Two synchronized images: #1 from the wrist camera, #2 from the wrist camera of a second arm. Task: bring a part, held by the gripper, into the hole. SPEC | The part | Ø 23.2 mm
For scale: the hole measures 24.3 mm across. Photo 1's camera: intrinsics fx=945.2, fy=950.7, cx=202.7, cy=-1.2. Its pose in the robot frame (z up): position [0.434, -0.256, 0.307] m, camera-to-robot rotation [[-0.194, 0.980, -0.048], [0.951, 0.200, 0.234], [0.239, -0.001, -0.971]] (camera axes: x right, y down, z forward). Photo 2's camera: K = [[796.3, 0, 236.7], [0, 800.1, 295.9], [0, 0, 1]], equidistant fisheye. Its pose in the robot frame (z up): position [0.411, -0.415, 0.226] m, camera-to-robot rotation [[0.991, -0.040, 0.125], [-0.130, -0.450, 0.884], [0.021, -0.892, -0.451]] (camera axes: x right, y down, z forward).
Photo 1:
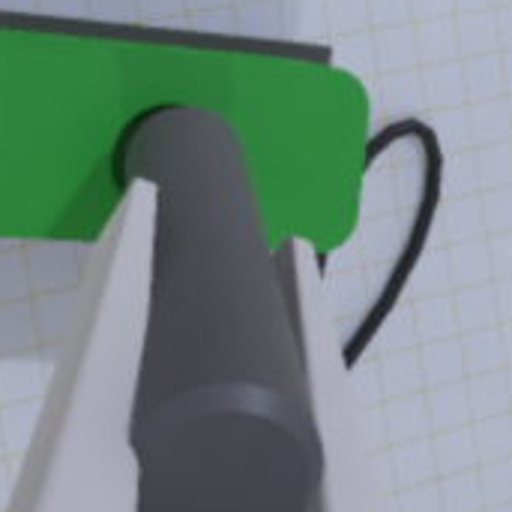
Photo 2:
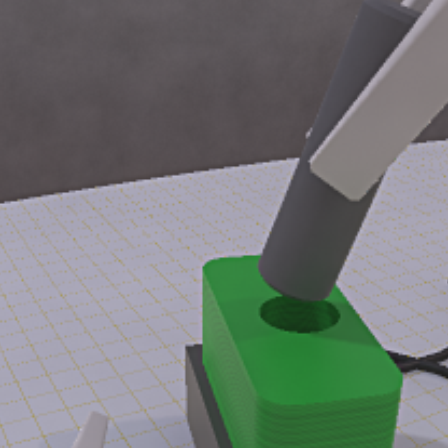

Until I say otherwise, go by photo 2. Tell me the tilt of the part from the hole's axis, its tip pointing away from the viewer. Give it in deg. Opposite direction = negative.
2.0

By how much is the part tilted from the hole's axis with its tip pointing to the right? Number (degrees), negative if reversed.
-18.1

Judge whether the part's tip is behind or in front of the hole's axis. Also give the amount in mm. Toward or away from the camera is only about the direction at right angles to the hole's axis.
0.1 mm behind

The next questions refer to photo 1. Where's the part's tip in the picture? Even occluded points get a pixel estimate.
[184, 157]

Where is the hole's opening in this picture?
[168, 162]

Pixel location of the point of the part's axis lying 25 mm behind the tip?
[192, 219]

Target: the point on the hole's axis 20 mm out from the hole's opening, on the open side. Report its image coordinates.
[190, 179]

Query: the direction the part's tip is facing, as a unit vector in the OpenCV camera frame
[-0.07, -0.27, 0.96]

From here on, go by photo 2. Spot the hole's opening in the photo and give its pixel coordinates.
[299, 312]

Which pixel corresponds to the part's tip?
[292, 283]

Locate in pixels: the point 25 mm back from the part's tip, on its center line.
[323, 209]

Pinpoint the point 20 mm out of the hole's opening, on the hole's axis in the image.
[303, 251]

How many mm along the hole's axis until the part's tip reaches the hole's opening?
9.6 mm

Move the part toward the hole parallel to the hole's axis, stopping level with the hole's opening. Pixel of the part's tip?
[290, 312]

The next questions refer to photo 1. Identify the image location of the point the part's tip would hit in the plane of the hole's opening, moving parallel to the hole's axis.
[174, 149]

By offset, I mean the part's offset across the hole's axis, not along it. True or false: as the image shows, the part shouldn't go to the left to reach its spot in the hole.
False

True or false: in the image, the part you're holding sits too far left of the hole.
False
